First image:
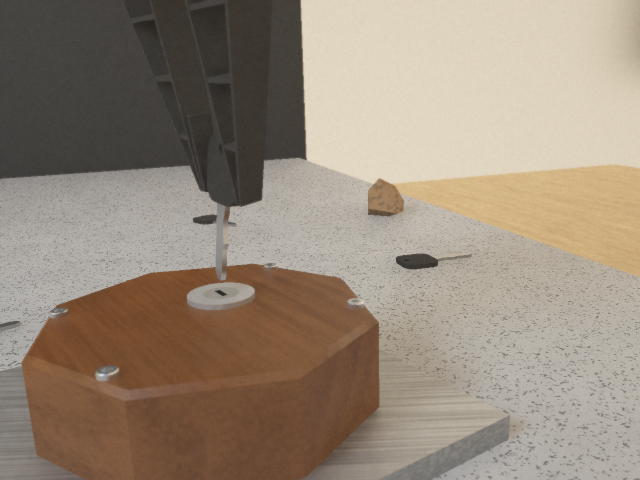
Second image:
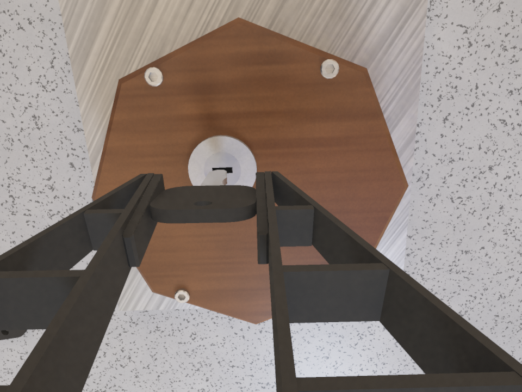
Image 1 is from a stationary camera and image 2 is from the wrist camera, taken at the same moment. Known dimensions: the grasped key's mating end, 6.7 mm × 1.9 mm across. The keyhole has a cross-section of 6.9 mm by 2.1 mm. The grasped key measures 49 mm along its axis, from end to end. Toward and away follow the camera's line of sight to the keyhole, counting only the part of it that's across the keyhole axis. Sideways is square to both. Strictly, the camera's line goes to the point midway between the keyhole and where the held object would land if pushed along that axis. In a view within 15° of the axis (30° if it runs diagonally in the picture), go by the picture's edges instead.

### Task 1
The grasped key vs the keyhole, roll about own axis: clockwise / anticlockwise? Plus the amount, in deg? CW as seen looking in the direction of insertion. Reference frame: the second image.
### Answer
Clockwise, 2 degrees

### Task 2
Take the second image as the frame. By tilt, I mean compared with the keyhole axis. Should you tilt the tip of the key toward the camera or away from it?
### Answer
toward

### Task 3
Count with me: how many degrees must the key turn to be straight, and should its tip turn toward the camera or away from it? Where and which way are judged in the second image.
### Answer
6 degrees, toward the camera.

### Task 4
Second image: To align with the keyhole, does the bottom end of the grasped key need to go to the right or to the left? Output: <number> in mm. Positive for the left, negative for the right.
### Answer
-0.2

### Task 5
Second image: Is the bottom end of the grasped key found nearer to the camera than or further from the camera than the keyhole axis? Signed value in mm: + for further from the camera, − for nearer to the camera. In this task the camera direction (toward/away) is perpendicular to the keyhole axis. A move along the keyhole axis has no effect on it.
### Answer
-0.5
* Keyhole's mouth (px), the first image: (221, 293)
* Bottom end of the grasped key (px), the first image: (221, 279)
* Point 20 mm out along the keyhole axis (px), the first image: (216, 237)
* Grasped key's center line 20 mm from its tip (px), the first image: (223, 222)
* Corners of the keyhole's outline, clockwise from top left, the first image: (214, 291), (219, 289), (228, 295), (222, 296)
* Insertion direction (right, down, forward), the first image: [0.03, 0.97, 0.25]
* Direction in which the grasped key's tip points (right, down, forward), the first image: [-0.06, 0.97, 0.22]
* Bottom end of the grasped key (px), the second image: (220, 172)
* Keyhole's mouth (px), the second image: (222, 170)
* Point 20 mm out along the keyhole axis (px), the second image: (215, 188)
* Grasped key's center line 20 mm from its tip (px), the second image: (214, 185)
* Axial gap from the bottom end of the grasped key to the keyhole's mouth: 4.9 mm
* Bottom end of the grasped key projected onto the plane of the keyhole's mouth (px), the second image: (222, 168)
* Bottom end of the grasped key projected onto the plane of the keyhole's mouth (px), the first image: (222, 292)
